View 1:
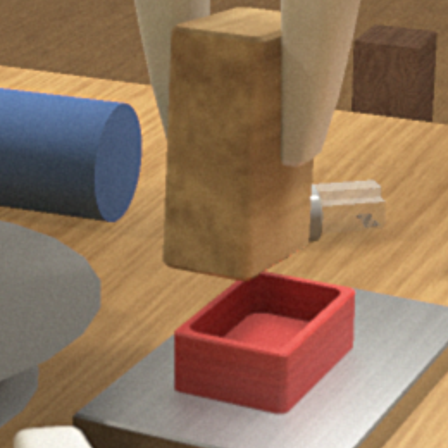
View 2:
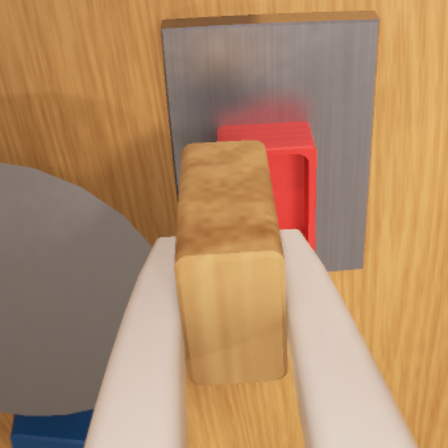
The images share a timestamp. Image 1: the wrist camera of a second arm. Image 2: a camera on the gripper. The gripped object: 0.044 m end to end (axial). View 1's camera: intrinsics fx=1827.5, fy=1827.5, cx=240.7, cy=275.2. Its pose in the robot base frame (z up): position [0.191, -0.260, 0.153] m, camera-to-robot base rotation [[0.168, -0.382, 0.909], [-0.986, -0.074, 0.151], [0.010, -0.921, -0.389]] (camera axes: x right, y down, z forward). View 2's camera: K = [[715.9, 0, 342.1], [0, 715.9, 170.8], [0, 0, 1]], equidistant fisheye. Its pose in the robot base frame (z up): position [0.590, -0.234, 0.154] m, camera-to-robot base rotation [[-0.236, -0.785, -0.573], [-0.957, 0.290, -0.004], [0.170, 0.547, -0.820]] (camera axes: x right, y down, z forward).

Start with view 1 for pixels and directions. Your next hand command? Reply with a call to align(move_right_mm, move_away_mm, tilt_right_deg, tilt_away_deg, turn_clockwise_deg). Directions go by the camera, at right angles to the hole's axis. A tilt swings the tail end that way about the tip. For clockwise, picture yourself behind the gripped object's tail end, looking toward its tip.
align(5.6, -11.2, -2, -6, 0)
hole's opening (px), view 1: (266, 309)
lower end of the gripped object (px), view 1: (236, 256)
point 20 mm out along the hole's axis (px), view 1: (268, 206)
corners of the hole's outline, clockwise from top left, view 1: (183, 329), (254, 272), (345, 289), (280, 350)
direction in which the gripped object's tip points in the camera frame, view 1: [-0.05, 0.95, 0.30]
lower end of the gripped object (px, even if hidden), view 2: (226, 199)
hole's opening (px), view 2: (269, 209)
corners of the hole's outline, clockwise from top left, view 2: (225, 158), (309, 153), (308, 254), (233, 259)
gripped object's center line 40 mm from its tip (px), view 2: (233, 311)
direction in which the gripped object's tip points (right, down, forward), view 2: [-0.17, -0.46, 0.87]
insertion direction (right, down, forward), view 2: [-0.17, -0.55, 0.82]
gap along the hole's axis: 0.6 cm
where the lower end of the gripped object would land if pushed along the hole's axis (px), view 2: (225, 184)
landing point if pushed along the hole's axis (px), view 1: (236, 284)
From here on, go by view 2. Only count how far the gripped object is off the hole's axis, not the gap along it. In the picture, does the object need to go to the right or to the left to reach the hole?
It needs to go to the right.
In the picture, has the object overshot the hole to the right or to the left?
It has overshot to the left.
